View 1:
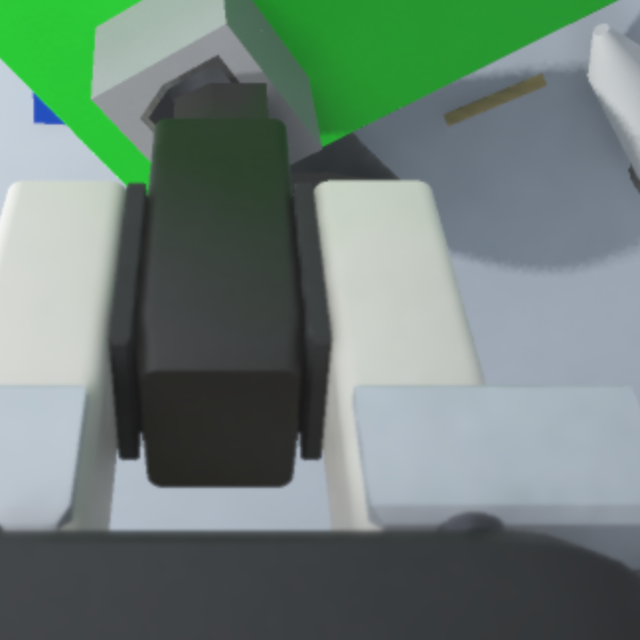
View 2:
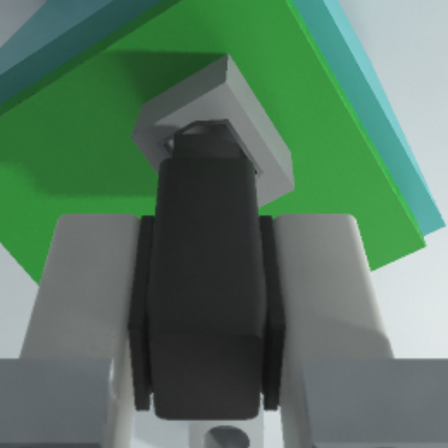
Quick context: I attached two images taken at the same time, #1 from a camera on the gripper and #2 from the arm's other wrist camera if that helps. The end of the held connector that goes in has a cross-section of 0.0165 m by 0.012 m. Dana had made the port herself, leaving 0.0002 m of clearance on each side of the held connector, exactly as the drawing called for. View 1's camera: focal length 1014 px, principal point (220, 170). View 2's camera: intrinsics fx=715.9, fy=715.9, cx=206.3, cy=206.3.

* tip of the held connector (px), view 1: (220, 133)
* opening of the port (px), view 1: (210, 124)
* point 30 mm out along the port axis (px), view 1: (222, 290)
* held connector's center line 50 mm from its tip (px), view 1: (220, 423)
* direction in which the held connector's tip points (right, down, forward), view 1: [0.00, -0.59, 0.81]
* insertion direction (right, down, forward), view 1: [-0.05, -0.67, 0.74]
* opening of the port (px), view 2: (213, 163)
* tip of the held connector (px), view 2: (206, 170)
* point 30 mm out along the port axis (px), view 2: (205, 248)
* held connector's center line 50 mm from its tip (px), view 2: (206, 373)
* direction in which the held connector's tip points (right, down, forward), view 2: [0.00, -0.59, 0.81]
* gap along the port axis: 2.3 mm
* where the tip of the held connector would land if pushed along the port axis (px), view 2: (207, 164)
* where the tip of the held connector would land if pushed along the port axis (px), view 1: (219, 122)
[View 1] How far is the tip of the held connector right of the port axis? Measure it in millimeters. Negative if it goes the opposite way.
1.3
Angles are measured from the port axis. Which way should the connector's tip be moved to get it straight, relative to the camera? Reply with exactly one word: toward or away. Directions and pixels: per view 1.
toward
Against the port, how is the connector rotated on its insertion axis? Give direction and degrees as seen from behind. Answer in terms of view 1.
Clockwise 33°
